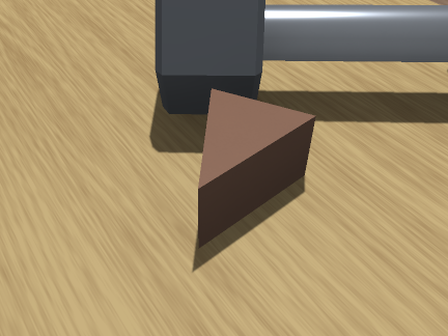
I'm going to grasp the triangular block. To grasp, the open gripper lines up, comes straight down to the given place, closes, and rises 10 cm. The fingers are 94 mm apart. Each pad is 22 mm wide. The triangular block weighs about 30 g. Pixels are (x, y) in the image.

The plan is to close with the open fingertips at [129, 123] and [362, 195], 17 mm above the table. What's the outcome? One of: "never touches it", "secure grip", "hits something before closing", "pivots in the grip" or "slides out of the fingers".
secure grip
